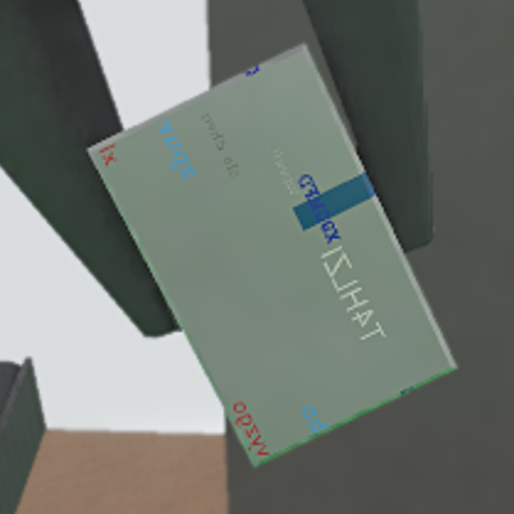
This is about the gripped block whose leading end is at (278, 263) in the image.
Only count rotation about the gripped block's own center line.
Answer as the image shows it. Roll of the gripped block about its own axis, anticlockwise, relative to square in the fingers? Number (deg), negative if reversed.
+5.1
